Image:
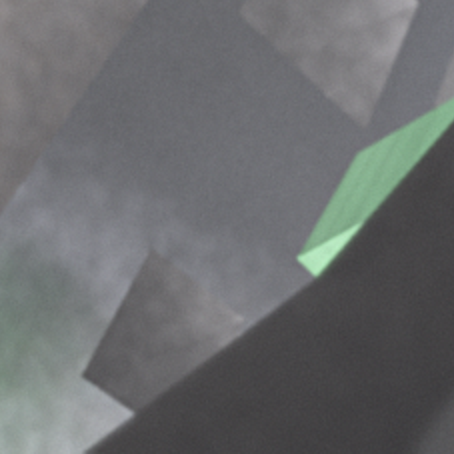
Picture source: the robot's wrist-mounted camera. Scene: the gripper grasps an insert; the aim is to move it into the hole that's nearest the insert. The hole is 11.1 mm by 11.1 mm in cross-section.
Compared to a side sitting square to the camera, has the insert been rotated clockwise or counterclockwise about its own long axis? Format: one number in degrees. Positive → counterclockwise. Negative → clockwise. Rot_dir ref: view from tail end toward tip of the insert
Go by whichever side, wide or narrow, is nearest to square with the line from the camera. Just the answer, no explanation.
28

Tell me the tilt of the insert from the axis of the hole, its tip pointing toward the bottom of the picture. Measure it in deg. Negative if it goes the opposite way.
5

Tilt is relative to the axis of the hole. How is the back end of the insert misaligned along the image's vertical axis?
Tilted up

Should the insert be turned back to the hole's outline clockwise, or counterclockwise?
counterclockwise

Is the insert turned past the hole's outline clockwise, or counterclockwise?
clockwise

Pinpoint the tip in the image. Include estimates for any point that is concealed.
(369, 253)

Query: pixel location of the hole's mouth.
(168, 346)

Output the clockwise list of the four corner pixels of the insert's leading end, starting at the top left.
(353, 168), (430, 247), (386, 344), (300, 261)

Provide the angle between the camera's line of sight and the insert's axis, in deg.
49

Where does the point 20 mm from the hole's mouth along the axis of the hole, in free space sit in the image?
(362, 265)

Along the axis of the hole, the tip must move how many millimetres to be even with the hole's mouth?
21 mm

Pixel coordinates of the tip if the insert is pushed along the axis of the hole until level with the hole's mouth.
(162, 340)
